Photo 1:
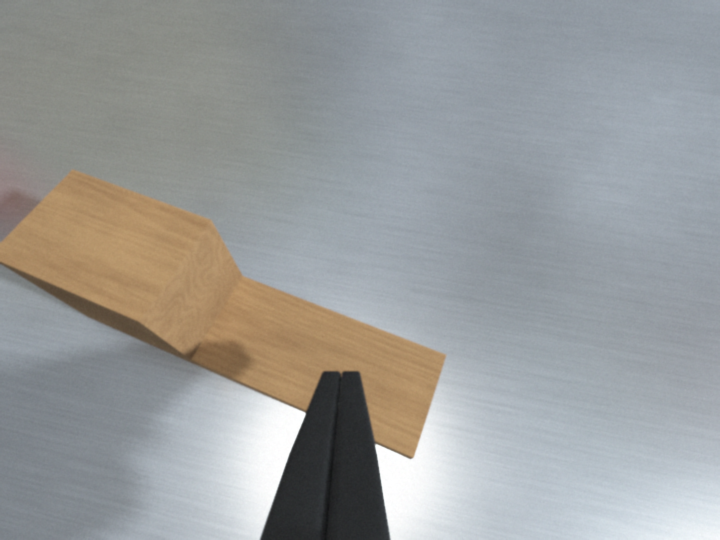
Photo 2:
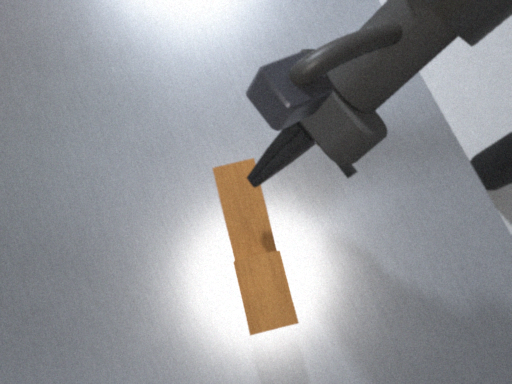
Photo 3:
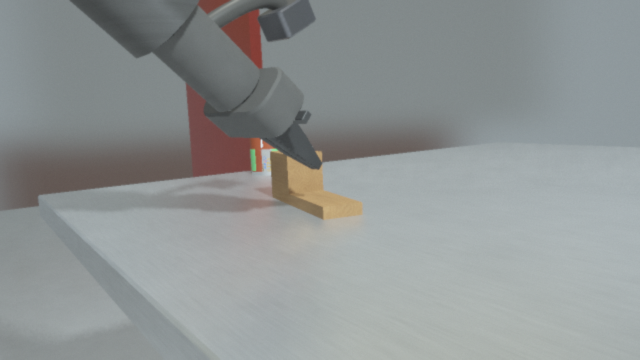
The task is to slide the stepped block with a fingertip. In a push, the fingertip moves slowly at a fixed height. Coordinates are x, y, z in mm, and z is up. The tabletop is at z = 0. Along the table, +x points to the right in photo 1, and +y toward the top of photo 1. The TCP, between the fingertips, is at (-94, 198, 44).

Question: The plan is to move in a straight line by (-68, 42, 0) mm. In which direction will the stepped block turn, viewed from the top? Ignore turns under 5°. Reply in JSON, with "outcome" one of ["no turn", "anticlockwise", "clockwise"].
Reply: {"outcome": "no turn"}

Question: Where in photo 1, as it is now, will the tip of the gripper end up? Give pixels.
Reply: (142, 254)

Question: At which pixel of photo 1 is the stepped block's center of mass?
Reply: (188, 297)

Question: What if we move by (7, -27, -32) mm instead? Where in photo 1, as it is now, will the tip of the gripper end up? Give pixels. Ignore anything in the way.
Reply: (363, 485)

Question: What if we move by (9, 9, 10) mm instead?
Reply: (372, 340)

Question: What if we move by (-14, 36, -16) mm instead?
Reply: (305, 291)
